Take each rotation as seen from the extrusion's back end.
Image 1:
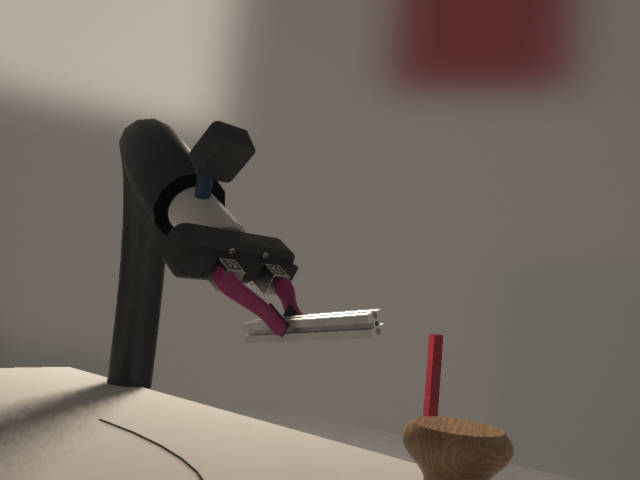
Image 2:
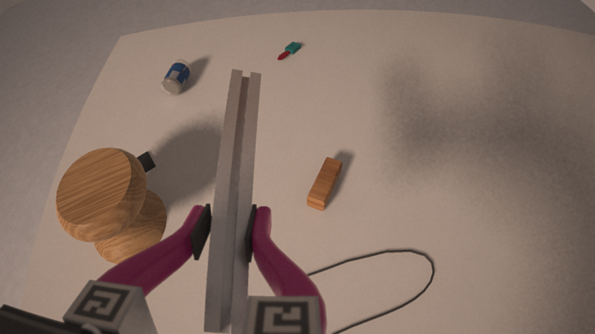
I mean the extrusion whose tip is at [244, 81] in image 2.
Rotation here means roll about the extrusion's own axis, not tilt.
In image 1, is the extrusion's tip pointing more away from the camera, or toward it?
Toward
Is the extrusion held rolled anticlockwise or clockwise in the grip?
Clockwise
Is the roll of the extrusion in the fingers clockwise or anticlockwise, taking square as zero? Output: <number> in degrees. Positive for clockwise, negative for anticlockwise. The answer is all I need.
15
